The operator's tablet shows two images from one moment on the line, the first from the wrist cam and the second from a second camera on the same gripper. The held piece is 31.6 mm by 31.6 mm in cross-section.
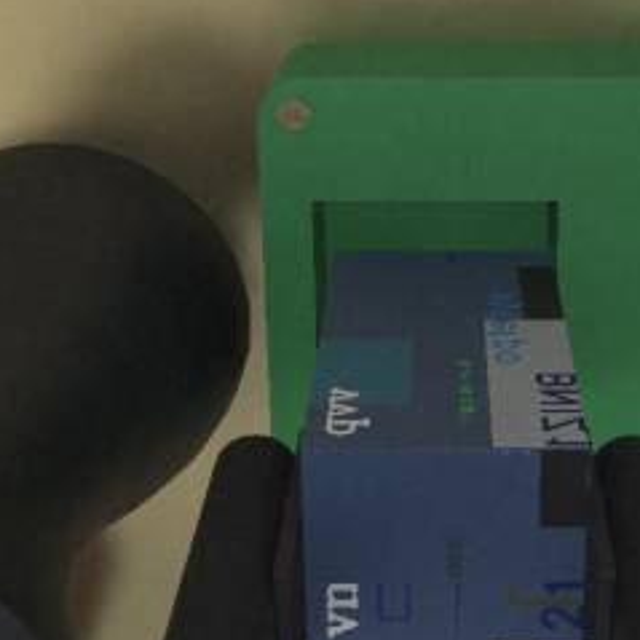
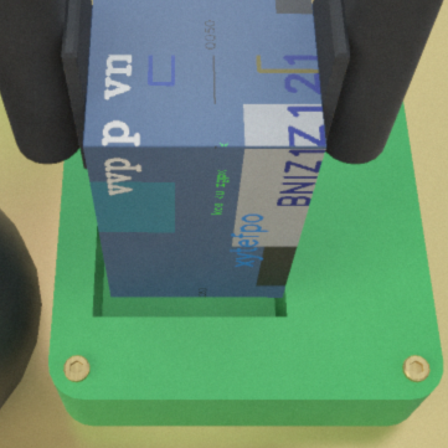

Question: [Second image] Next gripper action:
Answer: It's lined up and straight, so slide it straight in.
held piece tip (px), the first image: [443, 347]
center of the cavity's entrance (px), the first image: [435, 313]
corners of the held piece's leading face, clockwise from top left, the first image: [335, 250], [551, 250], [546, 440], [340, 440]
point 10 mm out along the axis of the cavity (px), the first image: [435, 342]
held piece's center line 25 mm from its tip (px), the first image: [443, 431]
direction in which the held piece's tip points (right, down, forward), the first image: [0.00, -0.32, 0.95]
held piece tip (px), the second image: [195, 219]
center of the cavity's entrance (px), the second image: [189, 227]
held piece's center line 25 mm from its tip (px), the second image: [198, 156]
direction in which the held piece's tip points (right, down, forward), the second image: [0.00, 0.51, 0.86]
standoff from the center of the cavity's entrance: 8.0 mm
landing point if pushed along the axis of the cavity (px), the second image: [195, 236]
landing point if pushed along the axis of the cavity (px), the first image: [443, 324]
